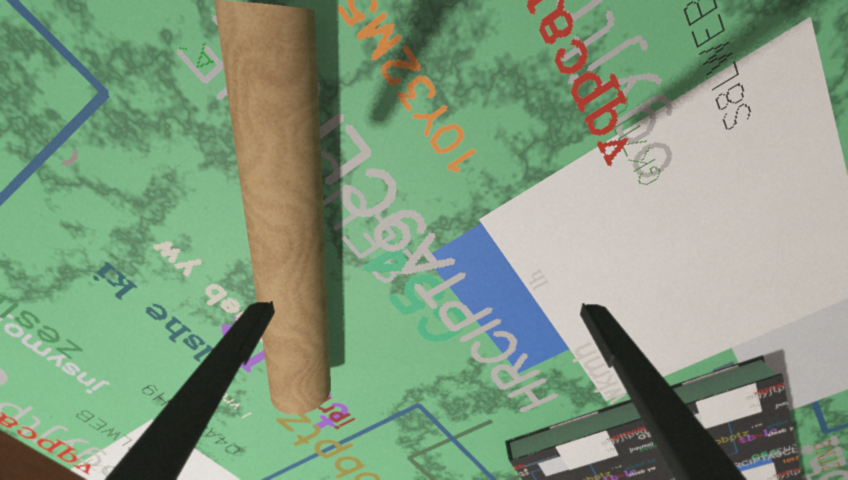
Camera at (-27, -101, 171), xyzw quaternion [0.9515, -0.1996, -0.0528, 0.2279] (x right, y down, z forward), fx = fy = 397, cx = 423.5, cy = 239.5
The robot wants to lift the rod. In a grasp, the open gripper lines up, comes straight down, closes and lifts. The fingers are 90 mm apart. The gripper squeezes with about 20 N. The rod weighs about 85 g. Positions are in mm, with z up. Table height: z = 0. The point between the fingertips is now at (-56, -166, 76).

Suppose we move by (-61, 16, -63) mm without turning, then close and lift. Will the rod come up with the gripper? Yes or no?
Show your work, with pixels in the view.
Open fingertips: (188, 239) and (389, 240)
Their height above the table: 13 mm
Way in: clear.
The fingers overlap it by 18 mm from their tips.
Width at the pads: 31 mm
Once gripped, the pads press on it about 5° from head-on.
Weight: about 85 g
Center of mass: (288, 243), 1 mm horizontally from the middle of where it's gripped
The pads can hold that.
Answer: Yes

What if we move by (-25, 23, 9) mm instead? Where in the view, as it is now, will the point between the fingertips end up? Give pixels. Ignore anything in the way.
(302, 293)

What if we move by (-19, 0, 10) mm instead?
(364, 351)

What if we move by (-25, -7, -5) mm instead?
(365, 339)

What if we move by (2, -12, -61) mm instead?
(441, 243)
